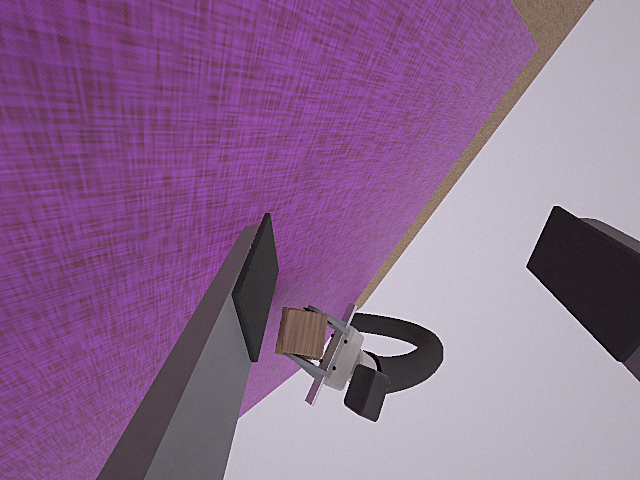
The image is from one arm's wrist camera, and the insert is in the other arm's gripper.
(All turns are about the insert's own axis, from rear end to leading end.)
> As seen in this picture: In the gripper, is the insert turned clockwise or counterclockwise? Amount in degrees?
counterclockwise, 19°
